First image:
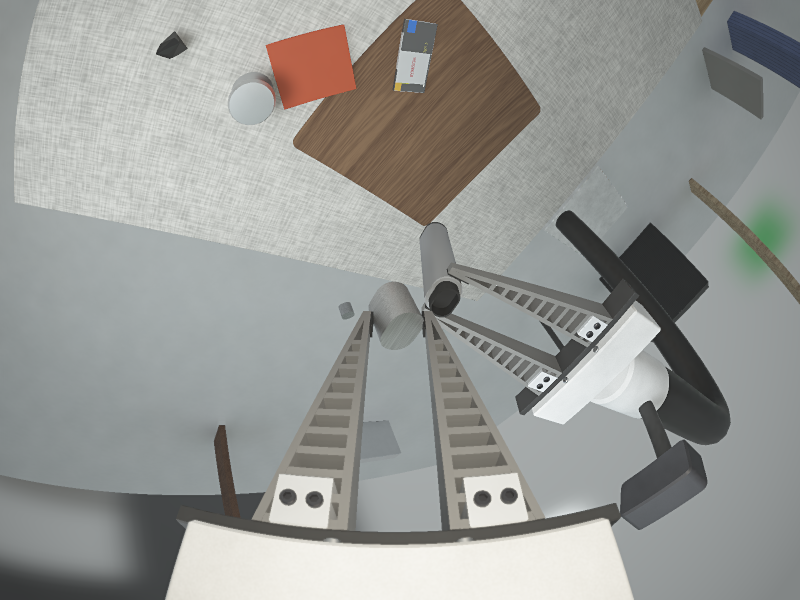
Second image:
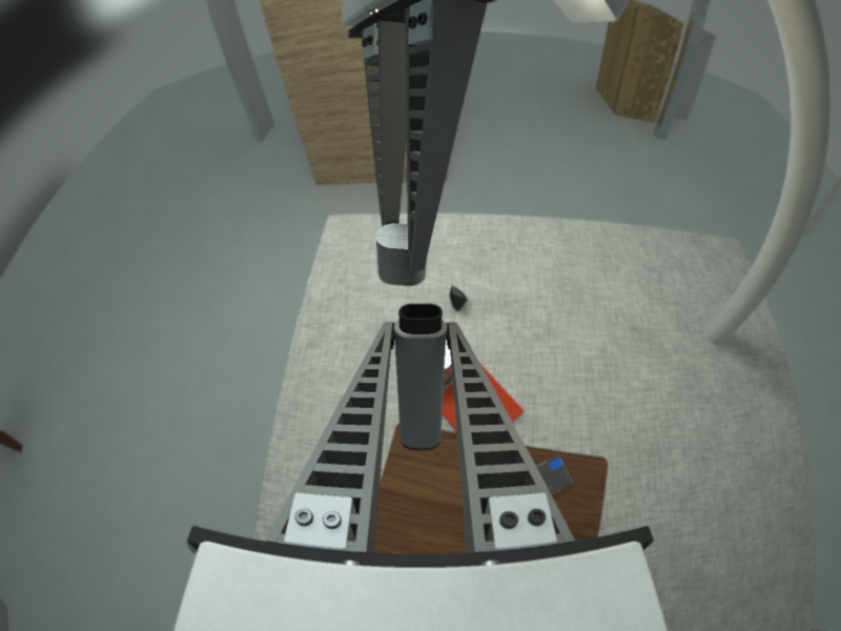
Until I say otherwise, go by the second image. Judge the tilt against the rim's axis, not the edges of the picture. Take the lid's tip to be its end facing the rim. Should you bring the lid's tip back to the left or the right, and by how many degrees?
The right, 2°
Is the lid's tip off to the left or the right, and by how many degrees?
The left, 2°
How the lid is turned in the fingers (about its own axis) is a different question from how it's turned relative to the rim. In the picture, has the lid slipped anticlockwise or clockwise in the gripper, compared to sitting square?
clockwise
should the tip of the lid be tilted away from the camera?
no
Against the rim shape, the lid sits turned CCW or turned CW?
CW
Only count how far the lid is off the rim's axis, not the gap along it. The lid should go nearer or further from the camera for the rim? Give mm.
Nearer, 31.7 mm.
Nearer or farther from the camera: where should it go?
nearer
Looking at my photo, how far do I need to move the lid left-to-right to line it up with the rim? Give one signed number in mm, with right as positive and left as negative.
+9.1 mm
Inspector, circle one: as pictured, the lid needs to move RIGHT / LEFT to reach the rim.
Right
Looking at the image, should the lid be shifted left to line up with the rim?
No
